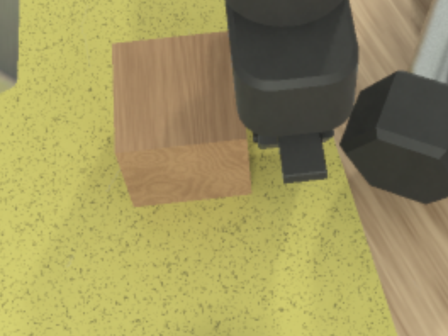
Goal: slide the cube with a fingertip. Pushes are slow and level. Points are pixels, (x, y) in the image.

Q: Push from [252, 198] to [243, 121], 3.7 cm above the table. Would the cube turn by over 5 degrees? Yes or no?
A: Yes

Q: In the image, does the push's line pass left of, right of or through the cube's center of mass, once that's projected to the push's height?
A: Right of it

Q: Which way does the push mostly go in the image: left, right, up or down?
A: up
